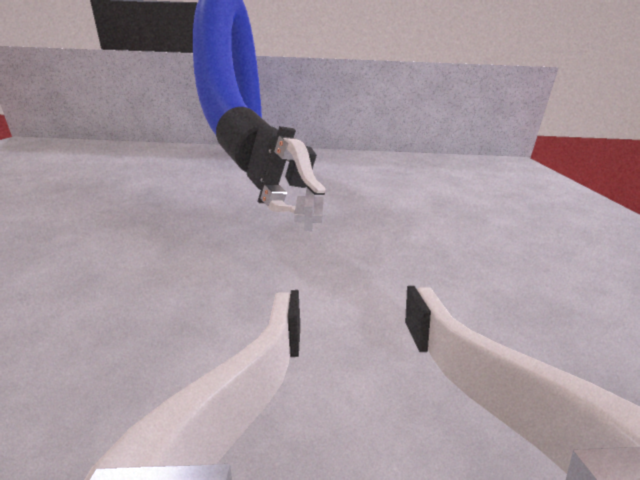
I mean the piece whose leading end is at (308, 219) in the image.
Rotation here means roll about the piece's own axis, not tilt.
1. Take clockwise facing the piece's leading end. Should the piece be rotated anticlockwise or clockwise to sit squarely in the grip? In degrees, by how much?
clockwise, 18°
